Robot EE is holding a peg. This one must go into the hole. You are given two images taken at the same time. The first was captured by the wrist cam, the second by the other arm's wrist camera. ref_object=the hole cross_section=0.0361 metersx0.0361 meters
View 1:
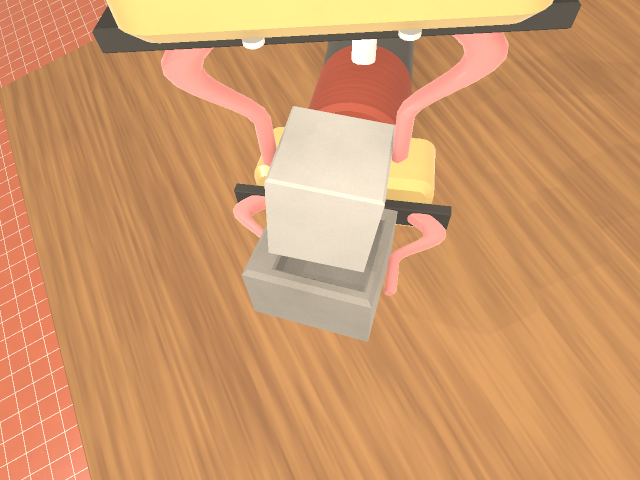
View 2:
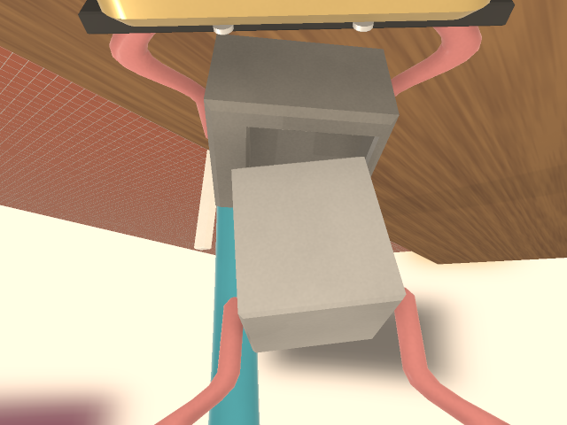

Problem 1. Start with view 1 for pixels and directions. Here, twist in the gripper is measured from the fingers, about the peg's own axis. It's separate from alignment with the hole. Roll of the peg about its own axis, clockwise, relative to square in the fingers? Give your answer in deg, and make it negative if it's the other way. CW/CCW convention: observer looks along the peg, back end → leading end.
11

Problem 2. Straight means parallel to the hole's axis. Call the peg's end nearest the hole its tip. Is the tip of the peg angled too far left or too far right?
Too far left

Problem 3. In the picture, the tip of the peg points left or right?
left

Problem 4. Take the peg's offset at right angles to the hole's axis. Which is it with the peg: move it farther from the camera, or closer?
Move it closer to the camera, 1.1 mm.

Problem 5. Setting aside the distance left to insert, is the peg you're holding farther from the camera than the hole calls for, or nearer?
Farther

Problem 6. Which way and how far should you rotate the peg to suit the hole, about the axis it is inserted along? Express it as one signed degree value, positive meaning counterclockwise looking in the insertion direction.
-6°

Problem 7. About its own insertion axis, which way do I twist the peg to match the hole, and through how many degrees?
Clockwise, through 6 degrees.

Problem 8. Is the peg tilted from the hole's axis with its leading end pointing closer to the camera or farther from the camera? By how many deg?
Farther, 3°

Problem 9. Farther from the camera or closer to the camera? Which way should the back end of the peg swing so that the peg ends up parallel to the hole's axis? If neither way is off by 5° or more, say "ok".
ok
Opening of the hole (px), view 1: [331, 242]
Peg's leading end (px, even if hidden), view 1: [324, 225]
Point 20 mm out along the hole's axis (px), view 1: [330, 210]
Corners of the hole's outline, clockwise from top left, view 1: [304, 202], [383, 219], [363, 289], [274, 267]
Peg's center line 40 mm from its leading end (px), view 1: [334, 150]
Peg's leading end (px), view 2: [297, 198]
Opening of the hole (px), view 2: [304, 174]
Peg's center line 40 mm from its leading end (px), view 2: [317, 328]
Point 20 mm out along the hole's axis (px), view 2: [305, 227]
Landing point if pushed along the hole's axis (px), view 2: [296, 173]
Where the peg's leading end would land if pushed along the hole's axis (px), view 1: [325, 240]

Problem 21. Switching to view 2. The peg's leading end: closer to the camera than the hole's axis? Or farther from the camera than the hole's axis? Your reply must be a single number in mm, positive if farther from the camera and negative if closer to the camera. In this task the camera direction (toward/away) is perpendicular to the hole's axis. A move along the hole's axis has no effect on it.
-0.6
